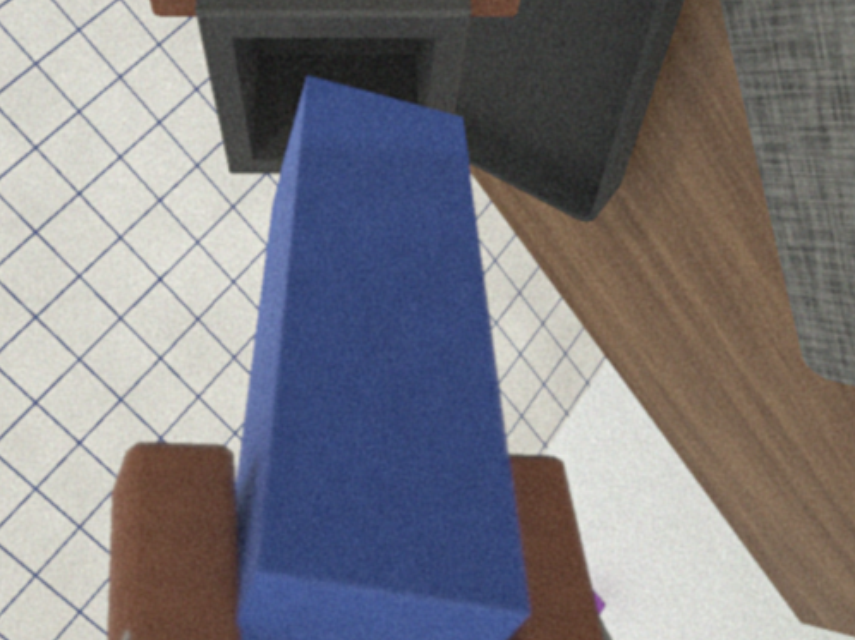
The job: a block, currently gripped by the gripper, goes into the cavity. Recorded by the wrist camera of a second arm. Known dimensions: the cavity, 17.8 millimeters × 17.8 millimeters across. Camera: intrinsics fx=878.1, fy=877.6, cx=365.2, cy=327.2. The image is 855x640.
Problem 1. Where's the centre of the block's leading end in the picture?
(363, 161)
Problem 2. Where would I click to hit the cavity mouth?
(335, 105)
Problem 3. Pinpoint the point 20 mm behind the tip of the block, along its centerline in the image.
(361, 310)
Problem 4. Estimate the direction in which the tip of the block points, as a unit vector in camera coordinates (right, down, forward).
[0.00, -0.71, 0.71]
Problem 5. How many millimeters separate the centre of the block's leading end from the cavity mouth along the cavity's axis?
6.7 mm
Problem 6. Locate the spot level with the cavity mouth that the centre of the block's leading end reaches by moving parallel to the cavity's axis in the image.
(362, 104)
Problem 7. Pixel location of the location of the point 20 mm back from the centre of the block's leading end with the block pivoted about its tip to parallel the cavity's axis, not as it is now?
(367, 358)
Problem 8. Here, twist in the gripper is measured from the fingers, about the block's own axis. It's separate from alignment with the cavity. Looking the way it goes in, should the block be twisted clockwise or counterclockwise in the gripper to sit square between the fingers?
It should be twisted clockwise in the gripper.
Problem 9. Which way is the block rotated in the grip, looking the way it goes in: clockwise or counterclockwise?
counterclockwise
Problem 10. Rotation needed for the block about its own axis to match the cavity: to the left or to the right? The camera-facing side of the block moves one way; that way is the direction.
Left
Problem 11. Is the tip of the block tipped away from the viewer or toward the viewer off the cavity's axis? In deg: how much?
20° away
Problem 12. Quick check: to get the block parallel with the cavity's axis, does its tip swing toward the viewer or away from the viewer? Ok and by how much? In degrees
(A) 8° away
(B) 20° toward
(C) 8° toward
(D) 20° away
B
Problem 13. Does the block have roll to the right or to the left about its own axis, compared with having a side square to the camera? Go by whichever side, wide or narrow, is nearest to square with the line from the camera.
Right
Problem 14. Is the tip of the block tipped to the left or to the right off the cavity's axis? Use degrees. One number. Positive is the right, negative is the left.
1
